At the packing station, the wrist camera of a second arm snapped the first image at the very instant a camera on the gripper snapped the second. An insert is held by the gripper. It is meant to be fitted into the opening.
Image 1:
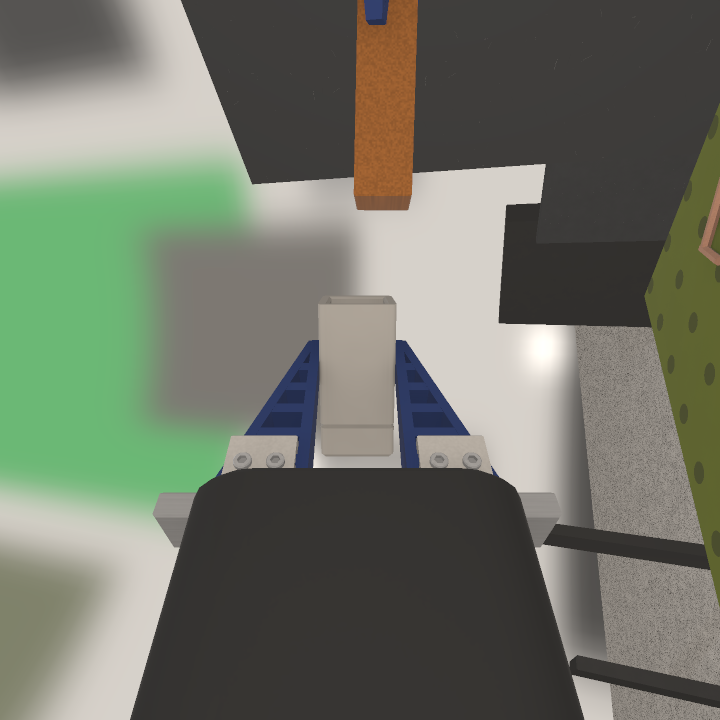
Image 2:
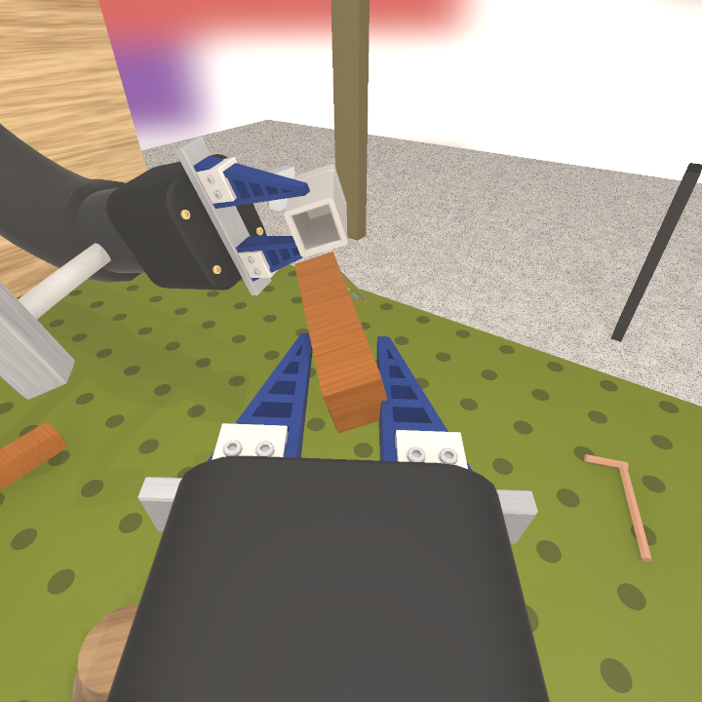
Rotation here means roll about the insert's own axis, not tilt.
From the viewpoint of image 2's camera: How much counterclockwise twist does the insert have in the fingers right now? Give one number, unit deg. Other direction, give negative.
16
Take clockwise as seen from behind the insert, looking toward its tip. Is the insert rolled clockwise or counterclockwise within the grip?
counterclockwise
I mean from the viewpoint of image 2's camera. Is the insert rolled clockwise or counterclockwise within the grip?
counterclockwise
